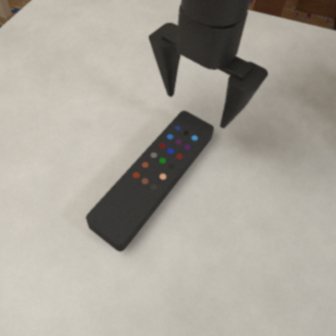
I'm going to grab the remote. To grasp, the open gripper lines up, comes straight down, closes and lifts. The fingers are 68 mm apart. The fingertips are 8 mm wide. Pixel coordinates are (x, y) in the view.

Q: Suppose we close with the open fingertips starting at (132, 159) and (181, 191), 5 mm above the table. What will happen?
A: It's held firmly, and lifts cleanly.
